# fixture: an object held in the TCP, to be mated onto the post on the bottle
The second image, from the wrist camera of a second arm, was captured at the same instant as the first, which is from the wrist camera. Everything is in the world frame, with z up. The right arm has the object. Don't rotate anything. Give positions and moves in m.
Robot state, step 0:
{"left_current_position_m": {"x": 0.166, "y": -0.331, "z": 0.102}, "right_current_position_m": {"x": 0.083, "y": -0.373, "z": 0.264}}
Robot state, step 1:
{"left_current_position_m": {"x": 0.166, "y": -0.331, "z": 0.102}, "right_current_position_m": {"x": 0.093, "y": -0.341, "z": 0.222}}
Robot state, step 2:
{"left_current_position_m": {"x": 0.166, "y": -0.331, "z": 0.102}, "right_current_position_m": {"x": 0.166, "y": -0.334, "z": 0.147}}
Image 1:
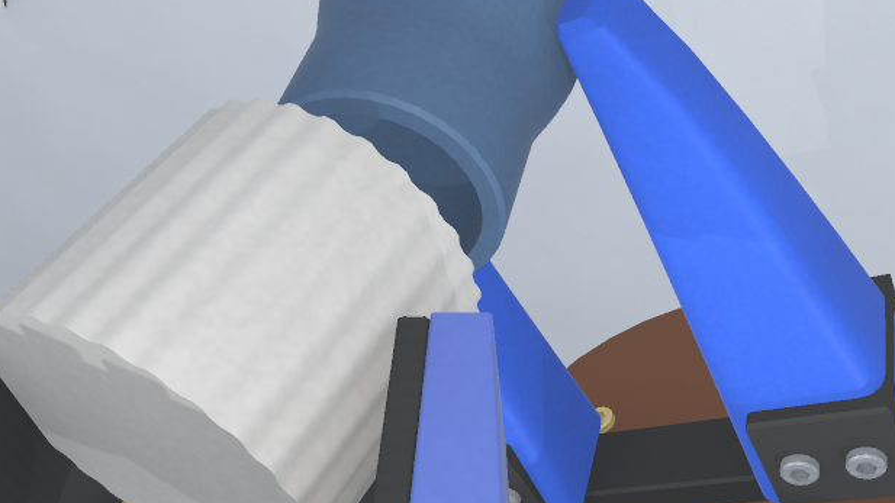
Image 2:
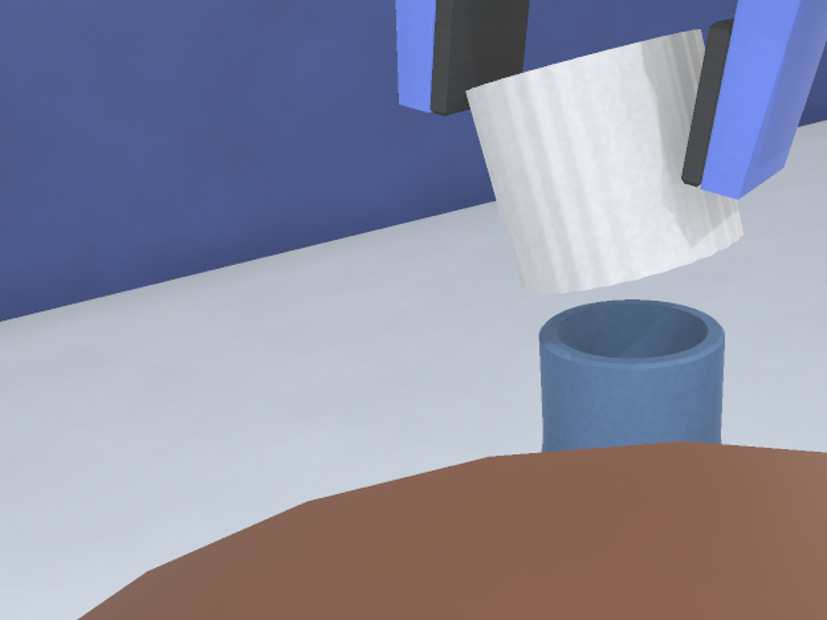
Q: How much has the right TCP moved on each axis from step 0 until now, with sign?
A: {"x": 0.083, "y": 0.039, "z": -0.117}
